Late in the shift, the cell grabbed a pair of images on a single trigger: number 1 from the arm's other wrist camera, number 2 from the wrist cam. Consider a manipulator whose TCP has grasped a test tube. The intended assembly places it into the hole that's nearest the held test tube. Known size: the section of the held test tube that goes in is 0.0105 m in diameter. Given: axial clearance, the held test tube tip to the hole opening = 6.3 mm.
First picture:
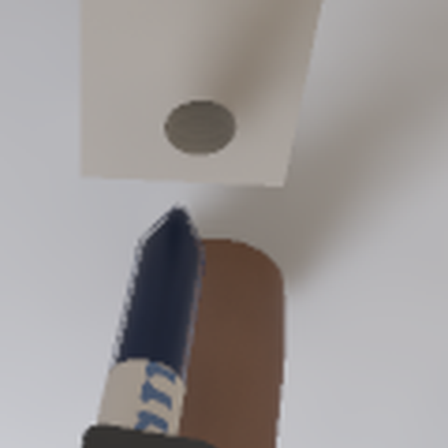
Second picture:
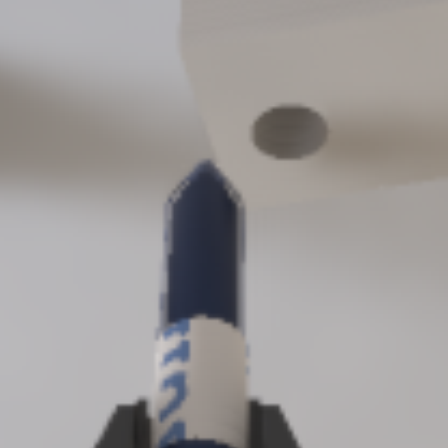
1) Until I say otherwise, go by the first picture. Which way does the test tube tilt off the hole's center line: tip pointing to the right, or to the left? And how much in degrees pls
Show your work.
Tip at (179,210)
30 mm back along its center line: (150,356)
If it were straight, that would be at (182,364)
The difference has a component of 31.4 px to the left
At about 7.28 px/mm, that's 31.4 / 7.28 = 4.3 mm
Its tail end leans asin(4.3 / 30) = 8° that way, so its tip points to the right
=> right, 8°

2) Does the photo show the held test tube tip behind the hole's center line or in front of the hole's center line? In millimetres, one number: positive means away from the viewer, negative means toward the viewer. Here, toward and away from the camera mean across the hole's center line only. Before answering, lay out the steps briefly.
The first picture: tip at (179,210), hole at (200,128)
The second picture: tip at (206,167), hole at (289,133)
Let g be the gap along the axis, d the offset away from the first picture's camera, and s the offset to the right in the first picture
s ≈ -3.6 mm
In the first picture it looks 12.6 mm out along the axis: 0.65 g + 0.76 d + 0.01 s = 12.6
In the second picture it looks -11.8 mm across the axis (right is positive): -0.96 d + 0.26 s = -11.8
Solving: g = 6.2 mm, d = 11.3 mm
=> +11.3

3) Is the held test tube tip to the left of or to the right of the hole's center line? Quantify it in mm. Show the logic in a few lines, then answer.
Tip at (179,210), hole at (200,128)
Gap along the axis ≈ 6.3 mm
Pushed straight in, it lands at (179,182)
Its miss has a component of 22.8 px to the left
Scale that way ≈ 6.36 px/mm
Offset = 22.8 / 6.36 = 3.6 mm
=> left, 3.6 mm
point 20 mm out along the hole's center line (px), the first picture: (204,221)
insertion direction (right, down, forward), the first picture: [0.00, -0.74, 0.67]
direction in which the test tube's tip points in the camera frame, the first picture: [0.15, -0.70, 0.70]
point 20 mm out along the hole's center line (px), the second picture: (295,240)
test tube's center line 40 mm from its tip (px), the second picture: (201,381)
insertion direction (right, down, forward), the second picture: [0.00, -0.74, 0.67]
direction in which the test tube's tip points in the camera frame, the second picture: [0.00, -0.63, 0.78]
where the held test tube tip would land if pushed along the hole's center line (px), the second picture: (206,135)
